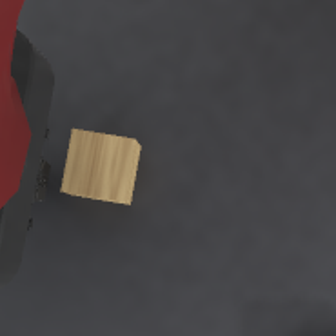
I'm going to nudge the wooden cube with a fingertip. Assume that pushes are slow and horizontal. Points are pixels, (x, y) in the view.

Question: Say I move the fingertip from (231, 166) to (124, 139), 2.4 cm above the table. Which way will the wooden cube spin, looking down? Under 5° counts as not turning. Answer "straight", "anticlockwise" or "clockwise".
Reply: anticlockwise
